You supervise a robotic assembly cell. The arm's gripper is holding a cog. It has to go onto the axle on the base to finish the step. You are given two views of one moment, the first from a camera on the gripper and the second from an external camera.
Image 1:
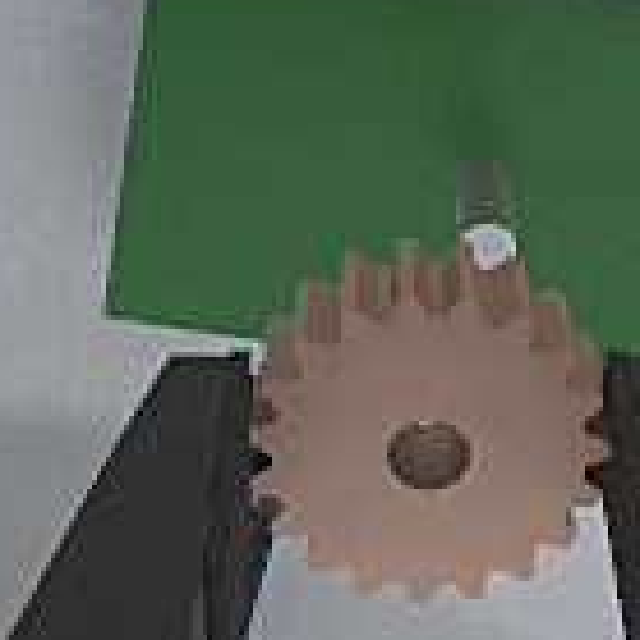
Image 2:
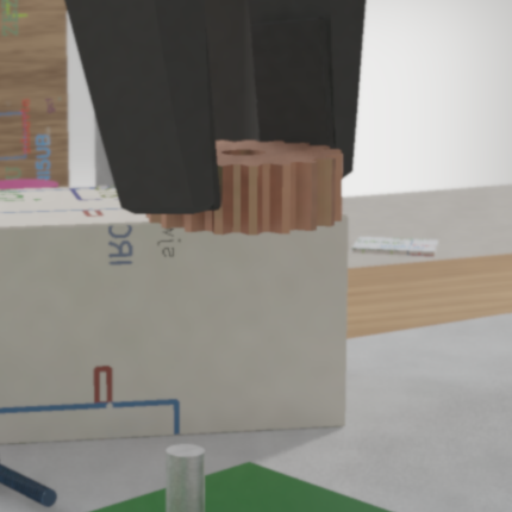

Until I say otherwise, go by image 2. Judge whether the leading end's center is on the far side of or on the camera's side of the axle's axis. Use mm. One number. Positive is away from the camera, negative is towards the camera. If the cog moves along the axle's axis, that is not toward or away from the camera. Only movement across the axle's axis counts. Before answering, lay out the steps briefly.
Image 2: leading end at (243, 217), axle at (185, 450)
Image 1: leading end at (425, 388), axle at (487, 249)
Let g be the gap along the axis, d the offset away from image 2's camera, and s the offset to the right in image 2
s ≈ 9.7 mm
In image 2 it looks 38.3 mm out along the axis: 0.95 g + 0.32 d - 0.01 s = 38.3
In image 1 it looks -7.4 mm across the axis (right is positive): -0.88 d - 0.48 s = -7.4
Solving: g = 39.4 mm, d = 3.1 mm
Answer: 3.1
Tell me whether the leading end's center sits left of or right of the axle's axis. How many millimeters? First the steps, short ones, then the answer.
Leading end at (243, 217), axle at (185, 450)
Gap along the axis ≈ 39.5 mm
Pushed straight on, it lands at (242, 445)
Its miss has a component of 57.2 px right
Scale that way ≈ 5.91 px/mm
Offset = 57.2 / 5.91 = 9.7 mm
Answer: right, 9.7 mm
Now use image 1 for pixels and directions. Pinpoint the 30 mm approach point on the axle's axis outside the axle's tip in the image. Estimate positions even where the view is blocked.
(504, 389)
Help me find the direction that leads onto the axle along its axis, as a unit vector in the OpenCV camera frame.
[0.00, -0.35, 0.94]
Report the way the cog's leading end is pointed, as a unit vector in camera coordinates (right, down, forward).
[0.00, -0.35, 0.94]
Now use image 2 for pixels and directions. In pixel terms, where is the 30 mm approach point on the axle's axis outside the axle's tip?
(184, 276)
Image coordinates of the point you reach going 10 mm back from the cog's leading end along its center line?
(243, 157)
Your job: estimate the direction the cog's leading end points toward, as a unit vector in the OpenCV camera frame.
[0.01, 0.99, 0.16]
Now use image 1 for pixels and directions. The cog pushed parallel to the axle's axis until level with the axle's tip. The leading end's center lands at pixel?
(417, 202)
